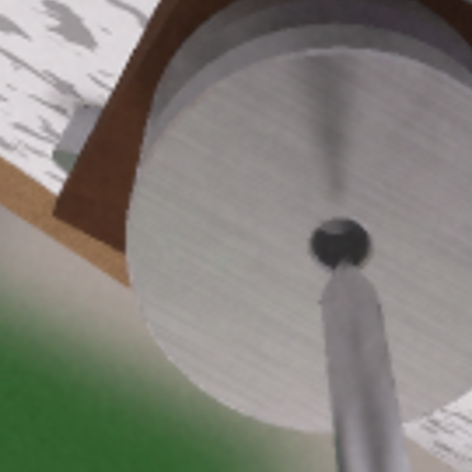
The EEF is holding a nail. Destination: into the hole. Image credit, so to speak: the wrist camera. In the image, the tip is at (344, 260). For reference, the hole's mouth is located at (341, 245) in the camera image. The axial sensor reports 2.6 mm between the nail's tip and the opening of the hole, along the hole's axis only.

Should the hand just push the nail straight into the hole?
Yes. It's lined up and straight, so push it straight in.
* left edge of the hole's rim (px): (313, 249)
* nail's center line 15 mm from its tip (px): (357, 356)
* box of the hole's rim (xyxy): [313, 220, 370, 271]
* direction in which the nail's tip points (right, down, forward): [0.05, -0.26, 0.96]
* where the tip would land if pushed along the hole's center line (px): (342, 245)
